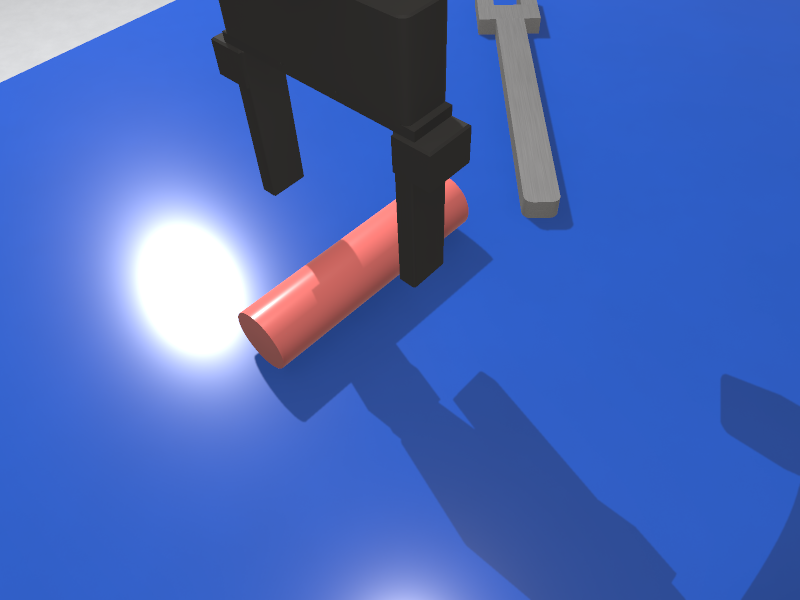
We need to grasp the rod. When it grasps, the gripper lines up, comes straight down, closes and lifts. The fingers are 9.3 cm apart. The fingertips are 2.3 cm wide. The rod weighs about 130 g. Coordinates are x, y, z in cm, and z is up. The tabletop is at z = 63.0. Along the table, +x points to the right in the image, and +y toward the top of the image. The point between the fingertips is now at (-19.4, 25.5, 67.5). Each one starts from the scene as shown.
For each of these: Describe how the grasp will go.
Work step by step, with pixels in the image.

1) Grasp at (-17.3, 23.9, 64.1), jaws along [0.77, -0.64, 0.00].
Open fingertips: (329, 249) and (456, 328)
Their height above the table: 1.1 cm
Way in: clear.
The fingers overlap it by 2.4 cm from their tips.
Width at the pads: 3.5 cm
Once gripped, the pads press on it head-on.
Weight: about 130 g
Center of mass: (361, 264), 0.1 cm horizontally from the middle of where it's gripped
The pads can hold that.
Answer: It's held firmly, and lifts cleanly.

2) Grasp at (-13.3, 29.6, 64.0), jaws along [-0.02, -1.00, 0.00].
Open fingertips: (460, 273) and (455, 167)
Their height above the table: 1.0 cm
Way in: clear.
The fingers overlap it by 2.6 cm from their tips.
They meet a corner or a slope.
That's too steep for friction to hold.
Answer: It slips out as the fingers close.

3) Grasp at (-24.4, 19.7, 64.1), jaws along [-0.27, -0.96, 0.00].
Open fingertips: (216, 428) and (287, 286)
Their height above the table: 1.1 cm
Way in: a finger hits the rod at (302, 267).
Answer: A finger hits the rod on the way in.

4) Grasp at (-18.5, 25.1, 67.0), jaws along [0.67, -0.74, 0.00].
Open fingertips: (313, 194) and (426, 282)
Their height above the table: 4.0 cm
Way in: clear.
Between the pads: nothing. They close 0.4 cm short of it.
Answer: The fingers miss it, and close on air.

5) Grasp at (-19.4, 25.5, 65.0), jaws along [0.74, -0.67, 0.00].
Open fingertips: (297, 219) and (414, 297)
Their height above the table: 2.0 cm
Way in: clear.
The fingers overlap it by 1.6 cm from their tips.
Width at the pads: 3.5 cm
Once gripped, the pads press on it about 10° from head-on.
Weight: about 130 g
Center of mass: (361, 264), 0.1 cm horizontally from the middle of where it's gripped
The pads can hold that.
Answer: It's held firmly, and lifts cleanly.

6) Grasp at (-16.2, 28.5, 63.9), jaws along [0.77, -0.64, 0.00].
Open fingertips: (352, 198) and (472, 266)
Their height above the table: 0.9 cm
Way in: clear.
The fingers overlap it by 2.7 cm from their tips.
Width at the pads: 3.5 cm
Once gripped, the pads press on it head-on.
Weight: about 130 g
Center of mass: (361, 264), 4.4 cm horizontally from the middle of where it's gripped
The pads can hold that.
Answer: It's held firmly, and lifts cleanly.

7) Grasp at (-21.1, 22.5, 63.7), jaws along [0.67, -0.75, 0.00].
Open fingertips: (272, 267) and (376, 364)
Their height above the table: 0.7 cm
Way in: clear.
The fingers overlap it by 2.9 cm from their tips.
Width at the pads: 3.7 cm
Once gripped, the pads press on it about 5° from head-on.
Weight: about 130 g
Center of mass: (361, 264), 3.4 cm horizontally from the middle of where it's gripped
The pads can hold that.
Answer: It's held firmly, and lifts cleanly.

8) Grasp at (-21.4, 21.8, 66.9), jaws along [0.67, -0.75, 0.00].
Open fingertips: (255, 237) and (365, 339)
Their height above the table: 3.9 cm
Way in: clear.
Between the pads: nothing. They close 0.3 cm short of it.
Answer: The fingers miss it, and close on air.
